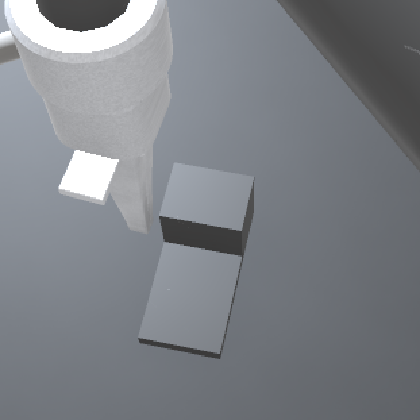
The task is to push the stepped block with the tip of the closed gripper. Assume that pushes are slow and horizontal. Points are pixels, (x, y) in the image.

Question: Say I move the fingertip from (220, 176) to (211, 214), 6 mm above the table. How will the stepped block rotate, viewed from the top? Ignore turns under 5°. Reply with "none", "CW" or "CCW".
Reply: none

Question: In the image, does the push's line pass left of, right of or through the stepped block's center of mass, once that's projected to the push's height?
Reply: Through it

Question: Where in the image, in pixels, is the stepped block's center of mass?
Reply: (204, 236)

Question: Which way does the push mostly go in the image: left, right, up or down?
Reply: down
